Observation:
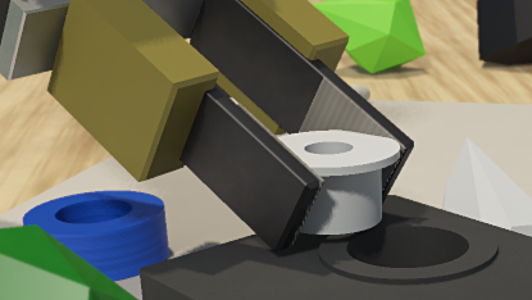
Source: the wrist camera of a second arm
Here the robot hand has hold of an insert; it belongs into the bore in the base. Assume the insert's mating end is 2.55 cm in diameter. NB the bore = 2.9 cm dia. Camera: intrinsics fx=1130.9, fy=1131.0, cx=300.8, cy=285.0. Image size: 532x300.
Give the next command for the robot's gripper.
Move the insert 18.4 mm right and 14.0 mm closer to the camera. Then slide it straight in.
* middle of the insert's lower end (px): (330,217)
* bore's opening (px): (407,246)
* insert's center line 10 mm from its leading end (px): (329,178)
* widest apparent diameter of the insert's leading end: 103 px
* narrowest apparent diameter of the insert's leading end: 33 px
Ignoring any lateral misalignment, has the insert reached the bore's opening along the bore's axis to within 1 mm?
no
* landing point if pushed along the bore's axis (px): (330,229)
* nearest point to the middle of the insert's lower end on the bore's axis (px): (407,233)
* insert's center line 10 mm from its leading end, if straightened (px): (328,178)
